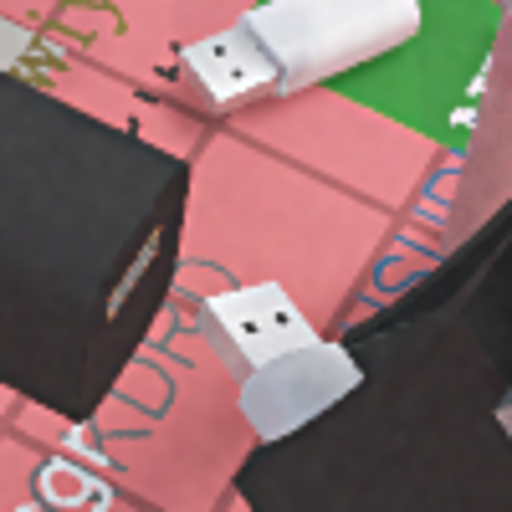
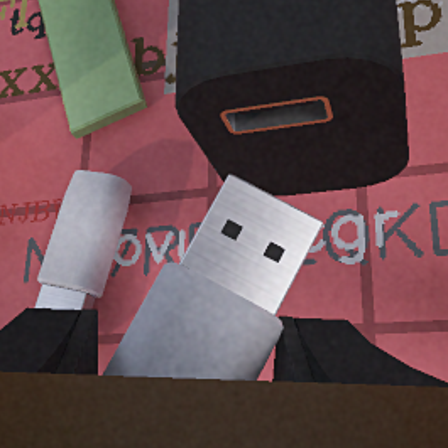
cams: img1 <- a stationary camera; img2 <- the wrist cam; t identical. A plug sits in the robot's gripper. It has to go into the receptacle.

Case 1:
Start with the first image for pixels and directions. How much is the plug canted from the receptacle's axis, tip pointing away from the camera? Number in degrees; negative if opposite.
17
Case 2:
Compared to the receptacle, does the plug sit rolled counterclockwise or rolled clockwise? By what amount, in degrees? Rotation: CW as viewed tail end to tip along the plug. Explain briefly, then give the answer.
Across its tip, its midline runs from (197,310) to (268,291)
Matched to the receptacle, that would run from (193,319) to (272,281)
So it's rolled about 19° clockwise
=> 19° clockwise
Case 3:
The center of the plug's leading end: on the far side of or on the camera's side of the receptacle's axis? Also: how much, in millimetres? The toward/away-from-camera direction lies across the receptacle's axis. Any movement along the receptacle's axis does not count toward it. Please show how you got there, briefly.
The first image: tip at (233,300), receptacle at (133,273)
The second image: tip at (274,201), receptacle at (276,115)
Let g be the gap along the axis, d the offset away from the first image's camera, and s the offset downward in the first image
s ≈ -2.7 mm
In the first image it looks 12.7 mm out along the axis: 0.98 g + 0.21 d = 12.7
In the second image it looks -0.4 mm across the axis (right is positive): 0.7 d - 0.72 s = -0.4
Solving: g = 13.7 mm, d = -3.3 mm
=> 3.3 mm to the camera's side
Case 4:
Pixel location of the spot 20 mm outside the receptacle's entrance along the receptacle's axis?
(272,344)
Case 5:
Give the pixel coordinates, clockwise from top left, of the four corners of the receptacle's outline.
(158,228), (154,250), (108,319), (111,297)
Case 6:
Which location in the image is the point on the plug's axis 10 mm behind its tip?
(278,360)
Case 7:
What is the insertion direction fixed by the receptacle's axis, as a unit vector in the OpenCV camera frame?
[-0.86, -0.40, 0.33]
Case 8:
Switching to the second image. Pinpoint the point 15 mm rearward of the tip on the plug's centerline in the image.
(212,316)
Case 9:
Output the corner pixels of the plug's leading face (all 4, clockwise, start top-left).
(229,172), (325,221), (318,229), (228,182)
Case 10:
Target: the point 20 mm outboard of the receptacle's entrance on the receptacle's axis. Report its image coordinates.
(280,265)
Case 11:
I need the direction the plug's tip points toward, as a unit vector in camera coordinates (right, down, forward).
[0.48, -0.87, 0.15]
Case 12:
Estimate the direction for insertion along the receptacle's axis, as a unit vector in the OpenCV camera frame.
[0.01, -0.94, 0.33]
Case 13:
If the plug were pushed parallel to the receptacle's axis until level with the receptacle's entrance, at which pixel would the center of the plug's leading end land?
(272,98)
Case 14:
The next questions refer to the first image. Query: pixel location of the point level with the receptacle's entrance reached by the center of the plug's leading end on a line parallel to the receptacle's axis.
(137,252)
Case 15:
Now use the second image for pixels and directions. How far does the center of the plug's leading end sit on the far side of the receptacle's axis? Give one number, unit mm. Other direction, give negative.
-4.3
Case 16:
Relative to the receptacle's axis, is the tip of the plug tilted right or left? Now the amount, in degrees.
29° right
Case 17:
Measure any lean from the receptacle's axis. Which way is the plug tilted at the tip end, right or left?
Right
